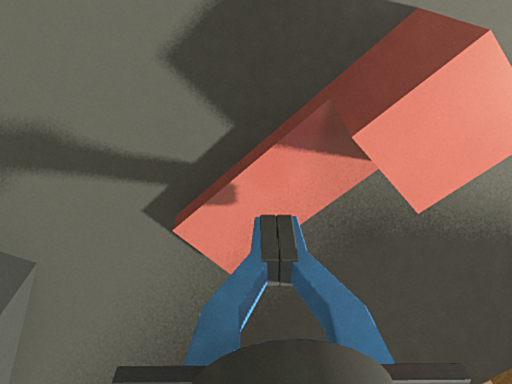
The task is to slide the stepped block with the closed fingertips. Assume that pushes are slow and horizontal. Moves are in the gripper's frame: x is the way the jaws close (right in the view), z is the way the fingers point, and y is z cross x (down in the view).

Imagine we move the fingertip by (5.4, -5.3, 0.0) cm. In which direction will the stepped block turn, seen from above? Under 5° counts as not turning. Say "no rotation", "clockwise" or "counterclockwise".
no rotation

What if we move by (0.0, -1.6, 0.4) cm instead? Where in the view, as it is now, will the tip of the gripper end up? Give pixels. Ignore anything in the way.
(275, 193)

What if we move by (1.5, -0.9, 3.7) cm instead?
(300, 173)

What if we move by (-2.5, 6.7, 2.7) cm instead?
(233, 283)

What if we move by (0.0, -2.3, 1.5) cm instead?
(275, 170)
